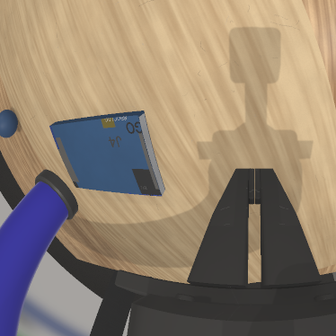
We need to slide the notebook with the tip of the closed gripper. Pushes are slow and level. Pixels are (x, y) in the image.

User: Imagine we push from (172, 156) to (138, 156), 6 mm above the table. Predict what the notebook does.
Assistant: It slides along with almost no turn.
